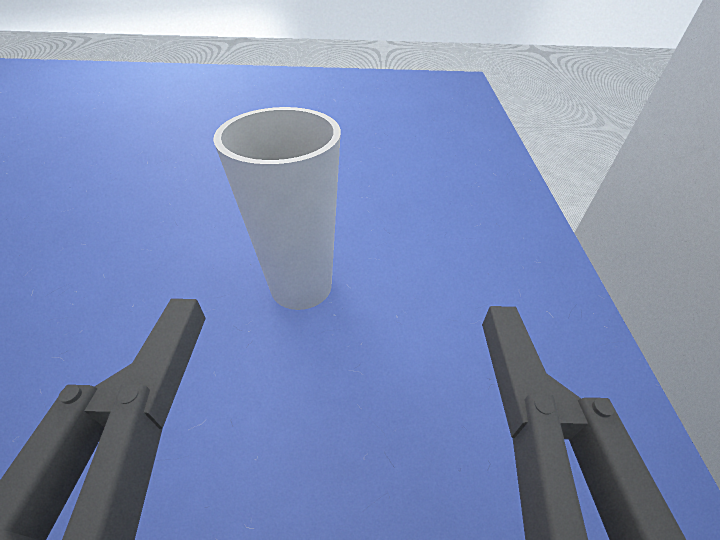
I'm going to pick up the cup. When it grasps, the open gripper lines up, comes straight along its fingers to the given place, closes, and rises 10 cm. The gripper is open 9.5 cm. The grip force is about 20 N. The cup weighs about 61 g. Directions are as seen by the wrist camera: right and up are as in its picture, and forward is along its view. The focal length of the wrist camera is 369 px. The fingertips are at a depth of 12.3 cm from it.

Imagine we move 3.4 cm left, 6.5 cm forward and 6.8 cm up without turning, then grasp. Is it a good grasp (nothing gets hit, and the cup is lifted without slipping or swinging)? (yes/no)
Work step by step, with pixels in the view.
Open fingertips: [190, 162] and [376, 166]
Their height above the table: 10.1 cm
Way in: clear.
The fingers overlap it by 2.3 cm from their tips.
Width at the pads: 5.7 cm
Once gripped, the pads press on it about 10° from head-on.
Weight: about 61 g
Center of mass: [292, 223]
The pads can hold that.
Answer: yes
